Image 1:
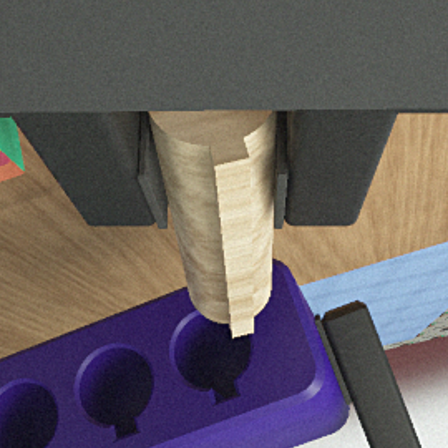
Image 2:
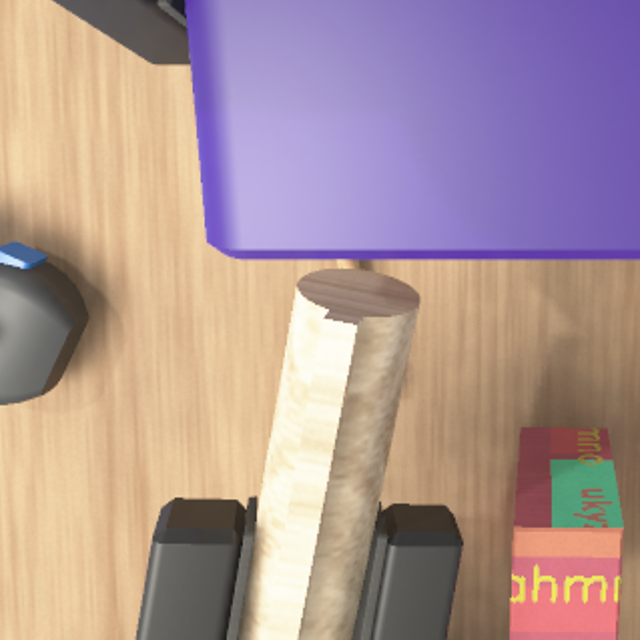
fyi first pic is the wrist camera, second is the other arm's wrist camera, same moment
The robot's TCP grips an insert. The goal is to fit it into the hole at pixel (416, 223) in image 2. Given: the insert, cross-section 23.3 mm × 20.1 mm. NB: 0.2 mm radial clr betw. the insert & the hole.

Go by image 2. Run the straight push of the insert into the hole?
Not yet. Swing the insert's back end 13° right and 4° closer to the camera, pivoting on its tip. Roll it 2° counterclockwise, as seen from its back end. Move the insert 9 mm right and 11 mm closer to the camera. Then push it straight in.
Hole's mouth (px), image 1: [210, 348]
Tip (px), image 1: [229, 284]
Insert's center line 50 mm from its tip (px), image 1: [219, 174]
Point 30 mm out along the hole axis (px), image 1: [172, 314]
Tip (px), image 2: [360, 291]
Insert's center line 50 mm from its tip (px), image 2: [310, 553]
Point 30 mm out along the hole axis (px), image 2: [424, 404]
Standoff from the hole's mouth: 14 mm
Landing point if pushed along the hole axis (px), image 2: [355, 209]
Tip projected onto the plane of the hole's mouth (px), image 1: [243, 302]
